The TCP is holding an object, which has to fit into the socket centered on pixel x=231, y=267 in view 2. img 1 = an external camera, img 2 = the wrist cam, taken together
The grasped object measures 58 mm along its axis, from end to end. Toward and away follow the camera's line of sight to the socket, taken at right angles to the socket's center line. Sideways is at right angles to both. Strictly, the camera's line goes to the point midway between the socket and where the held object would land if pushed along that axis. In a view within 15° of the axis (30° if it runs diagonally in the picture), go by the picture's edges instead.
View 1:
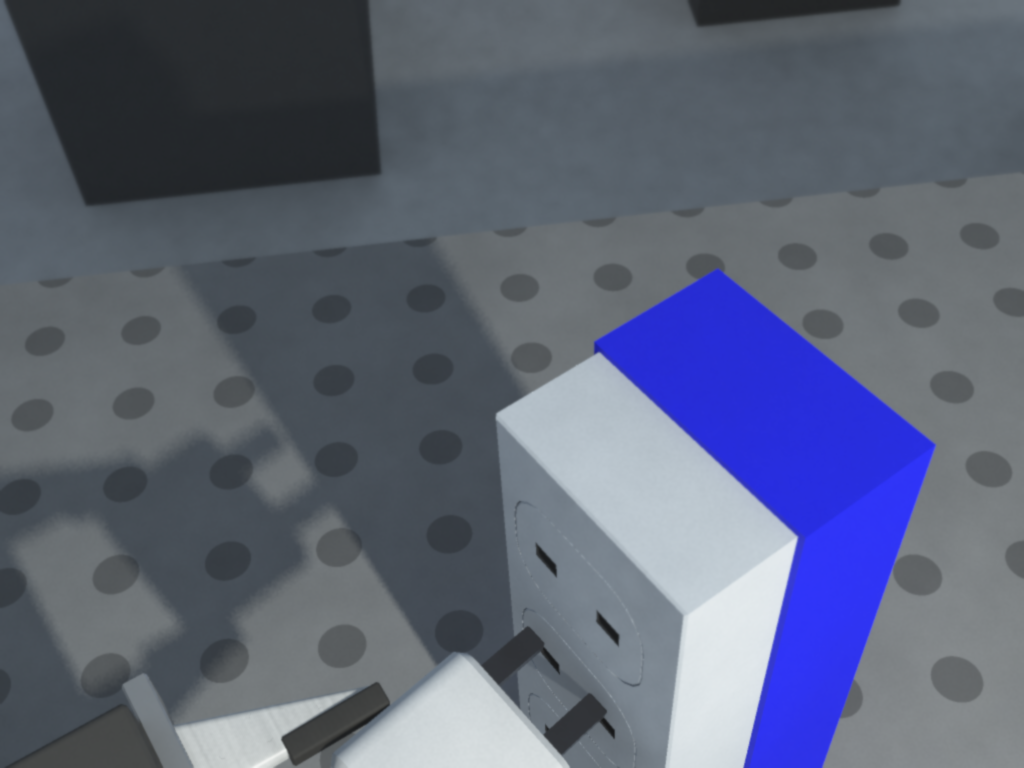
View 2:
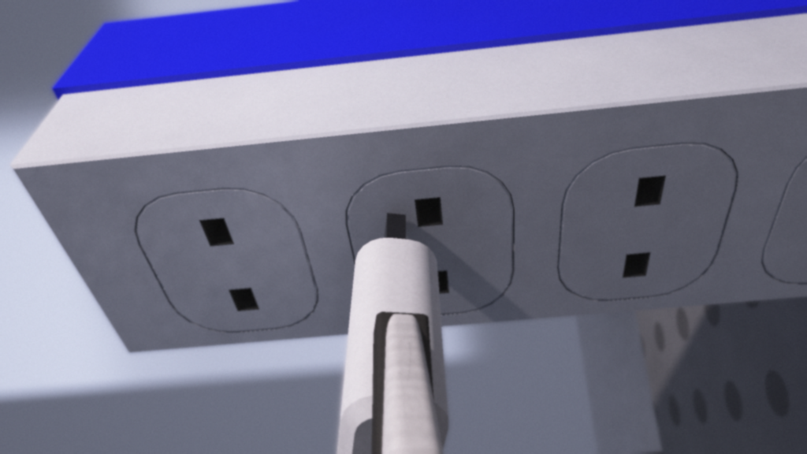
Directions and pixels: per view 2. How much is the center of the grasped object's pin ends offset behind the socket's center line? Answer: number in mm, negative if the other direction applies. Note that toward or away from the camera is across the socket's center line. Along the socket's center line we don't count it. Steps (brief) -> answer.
View 2: tip at (389, 264), socket at (231, 267)
View 1: tip at (566, 669), socket at (576, 593)
Let g be the gap along the axis, d the offset away from view 2's camera, and s the offset to the right in view 2
s ≈ 35.4 mm
In view 2 it looks -8.8 mm out along the axis: 0.72 g + 0.68 d - 0.11 s = -8.8
In view 1 it looks 14.0 mm across the axis (down is positive): -0.99 d + 0.14 s = 14.0
Solving: g = 1.8 mm, d = -9.1 mm
Answer: -9.1
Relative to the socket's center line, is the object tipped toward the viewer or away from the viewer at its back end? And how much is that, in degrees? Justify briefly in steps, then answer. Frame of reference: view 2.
Tip at (389, 264)
10 mm back along its center line: (388, 292)
If it were straight, that would be at (389, 296)
The difference has a component of 3.6 px toward the viewer
At about 3.23 px/mm, that's 3.6 / 3.23 = 1.1 mm
Its back end leans asin(1.1 / 10) = 6° that way, so its tip points away from the viewer
Answer: toward, 6 deg
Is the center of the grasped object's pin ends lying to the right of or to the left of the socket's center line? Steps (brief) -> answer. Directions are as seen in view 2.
Tip at (389, 264), socket at (231, 267)
Gap along the axis ≈ 1.7 mm
Pushed straight in, it lands at (389, 258)
Its miss has a component of 155.5 px to the right
Scale that way ≈ 4.39 px/mm
Offset = 155.5 / 4.39 = 35.4 mm
Answer: right
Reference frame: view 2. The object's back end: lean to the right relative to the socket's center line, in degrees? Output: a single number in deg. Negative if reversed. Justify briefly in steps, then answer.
Tip at (389, 264)
10 mm back along its center line: (388, 292)
If it were straight, that would be at (389, 296)
The difference has a component of 1.5 px to the left
At about 4.62 px/mm, that's 1.5 / 4.62 = 0.3 mm
Its back end leans asin(0.3 / 10) = 2° that way, so its tip points to the right
Answer: -2
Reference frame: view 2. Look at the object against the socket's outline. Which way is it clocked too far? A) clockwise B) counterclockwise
A
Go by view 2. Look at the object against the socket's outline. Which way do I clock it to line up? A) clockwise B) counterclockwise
B
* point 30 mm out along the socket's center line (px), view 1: (465, 668)
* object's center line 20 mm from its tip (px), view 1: (506, 723)
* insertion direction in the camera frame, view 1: [0.81, -0.47, 0.36]
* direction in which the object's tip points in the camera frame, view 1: [0.73, -0.54, 0.42]
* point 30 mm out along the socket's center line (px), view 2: (202, 376)
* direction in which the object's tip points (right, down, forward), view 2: [0.00, -0.57, 0.82]
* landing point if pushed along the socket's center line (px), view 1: (572, 665)
